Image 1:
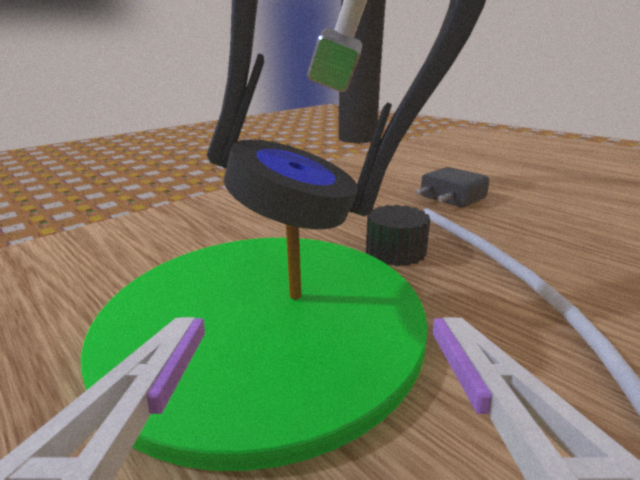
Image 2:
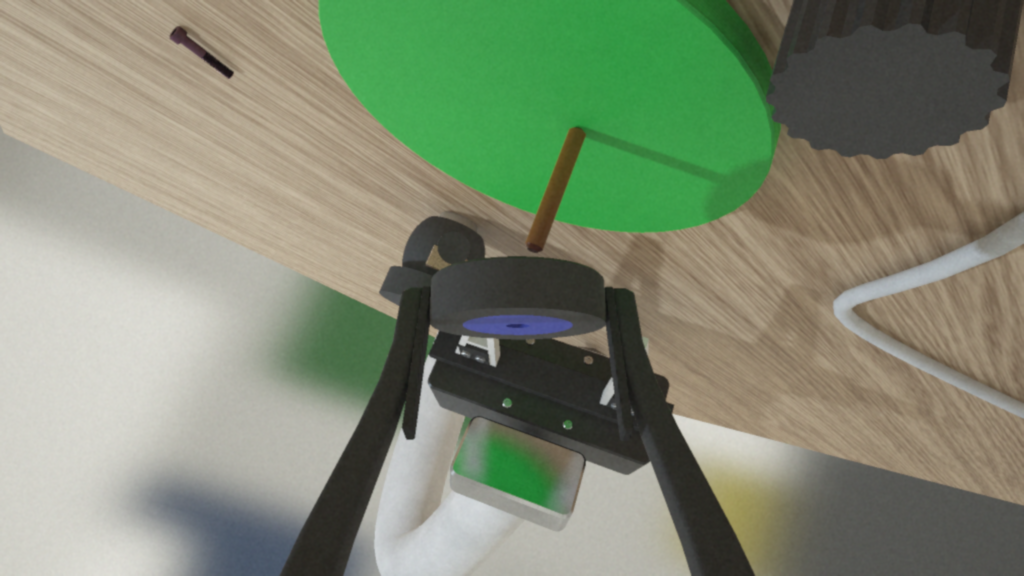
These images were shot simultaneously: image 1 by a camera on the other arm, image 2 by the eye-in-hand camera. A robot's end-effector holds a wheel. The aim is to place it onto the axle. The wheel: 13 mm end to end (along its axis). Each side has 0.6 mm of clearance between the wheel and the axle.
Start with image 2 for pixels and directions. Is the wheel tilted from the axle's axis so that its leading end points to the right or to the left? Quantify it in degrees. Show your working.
Leading end at (517, 280)
10 mm back along its center line: (517, 316)
If it were straight, that would be at (504, 314)
The difference has a component of 12.7 px to the right
At about 3.68 px/mm, that's 12.7 / 3.68 = 3.5 mm
Its rear end leans asin(3.5 / 10) = 20° that way, so its leading end points to the left
Final answer: Left, 20°
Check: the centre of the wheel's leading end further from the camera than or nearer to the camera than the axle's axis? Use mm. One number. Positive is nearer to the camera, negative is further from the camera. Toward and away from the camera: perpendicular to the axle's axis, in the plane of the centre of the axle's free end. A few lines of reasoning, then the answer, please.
Image 2: leading end at (517, 280), axle at (532, 250)
Image 1: leading end at (286, 197), axle at (291, 213)
Let g be the gap along the axis, d the offset away from image 2's camera, and s the offset to the right in image 2
s ≈ -0.8 mm
In image 2 it looks 9.2 mm out along the axis: 0.95 g + 0.31 d = 9.2
In image 1 it looks 6.2 mm out along the axis: 0.93 g - 0.37 d - 0.08 s = 6.2
Solving: g = 8.3 mm, d = 4.3 mm
Final answer: -4.3
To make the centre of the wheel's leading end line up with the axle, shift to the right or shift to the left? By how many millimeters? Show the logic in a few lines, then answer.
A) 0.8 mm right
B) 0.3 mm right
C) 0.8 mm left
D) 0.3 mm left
Leading end at (517, 280), axle at (532, 250)
Gap along the axis ≈ 8.3 mm
Pushed straight on, it lands at (528, 253)
Its miss has a component of 2.9 px to the left
Scale that way ≈ 3.63 px/mm
Offset = 2.9 / 3.63 = 0.8 mm
Final answer: A
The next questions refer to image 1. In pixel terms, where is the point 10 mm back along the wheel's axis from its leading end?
(294, 172)
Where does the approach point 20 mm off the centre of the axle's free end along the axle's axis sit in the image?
(289, 163)
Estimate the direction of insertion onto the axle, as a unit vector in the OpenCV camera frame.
[0.02, 0.90, 0.43]
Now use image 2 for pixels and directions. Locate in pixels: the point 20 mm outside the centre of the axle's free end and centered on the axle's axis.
(506, 318)
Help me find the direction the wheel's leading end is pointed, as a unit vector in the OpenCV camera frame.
[0.00, -0.97, 0.24]
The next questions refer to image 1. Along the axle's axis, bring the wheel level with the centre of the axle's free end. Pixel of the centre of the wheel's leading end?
(287, 217)
